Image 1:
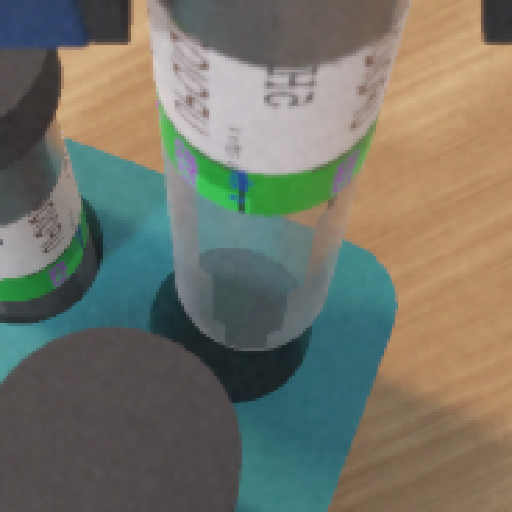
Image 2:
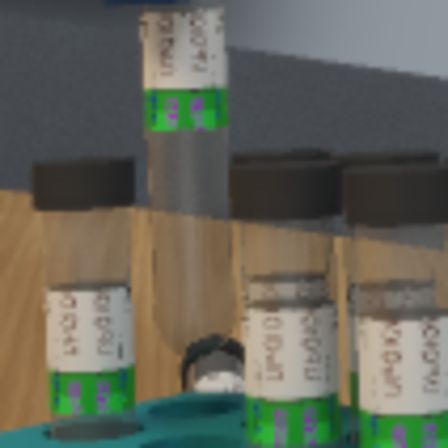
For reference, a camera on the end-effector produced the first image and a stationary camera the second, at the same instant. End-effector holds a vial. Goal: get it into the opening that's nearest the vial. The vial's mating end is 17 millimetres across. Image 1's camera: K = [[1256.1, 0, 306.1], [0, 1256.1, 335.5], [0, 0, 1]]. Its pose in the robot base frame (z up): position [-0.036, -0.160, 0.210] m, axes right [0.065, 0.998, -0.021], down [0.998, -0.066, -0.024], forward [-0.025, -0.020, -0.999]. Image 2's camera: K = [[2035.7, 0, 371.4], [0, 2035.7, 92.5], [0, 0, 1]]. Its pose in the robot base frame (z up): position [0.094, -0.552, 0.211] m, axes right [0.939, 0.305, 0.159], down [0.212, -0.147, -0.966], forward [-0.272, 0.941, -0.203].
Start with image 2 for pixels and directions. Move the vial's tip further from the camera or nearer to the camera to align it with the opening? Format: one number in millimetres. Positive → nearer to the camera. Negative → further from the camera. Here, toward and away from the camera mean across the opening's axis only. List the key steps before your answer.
Image 2: tip at (196, 356), opening at (195, 408)
Image 1: tip at (250, 296), opening at (230, 324)
Let g be the gap along the axis, d the offset away from image 2's camera, and s the offset to the right in image 2
s ≈ 0.6 mm
In image 2 it looks 10.8 mm out along the axis: 0.98 g + 0.18 d = 10.8
In image 1 it looks 2.2 mm across the axis (right is positive): 0.88 d + 0.47 s = 2.2
Solving: g = 10.6 mm, d = 2.2 mm
Final answer: 2.2

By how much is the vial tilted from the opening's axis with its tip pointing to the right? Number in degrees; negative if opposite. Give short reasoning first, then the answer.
Tip at (196, 356)
50 mm back along its center line: (186, 118)
If it were straight, that would be at (186, 118)
The difference has a component of 0.0 px to the left
At about 4.79 px/mm, that's 0.0 / 4.79 = 0.0 mm
Its back end leans asin(0.0 / 50) = 0° that way
Final answer: 0
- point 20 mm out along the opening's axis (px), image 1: (232, 273)
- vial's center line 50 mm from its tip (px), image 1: (268, 105)
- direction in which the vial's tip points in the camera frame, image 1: [-0.07, 0.27, 0.96]
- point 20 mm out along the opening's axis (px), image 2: (191, 313)
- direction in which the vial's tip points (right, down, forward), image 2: [0.04, 1.00, 0.03]
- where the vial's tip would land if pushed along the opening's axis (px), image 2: (198, 406)
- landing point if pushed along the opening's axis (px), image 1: (248, 321)
